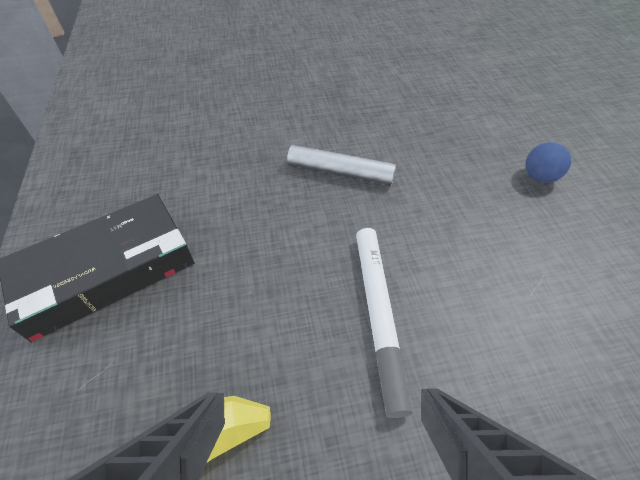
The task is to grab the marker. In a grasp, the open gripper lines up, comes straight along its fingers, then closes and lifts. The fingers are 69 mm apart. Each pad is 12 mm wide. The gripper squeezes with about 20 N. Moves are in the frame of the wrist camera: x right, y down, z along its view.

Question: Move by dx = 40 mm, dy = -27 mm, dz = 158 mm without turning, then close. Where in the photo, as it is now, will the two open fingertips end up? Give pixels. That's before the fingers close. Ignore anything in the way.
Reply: (329, 284) and (422, 282)

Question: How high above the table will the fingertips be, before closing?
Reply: 10 mm

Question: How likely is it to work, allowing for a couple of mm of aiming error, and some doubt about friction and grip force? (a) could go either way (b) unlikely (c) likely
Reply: c
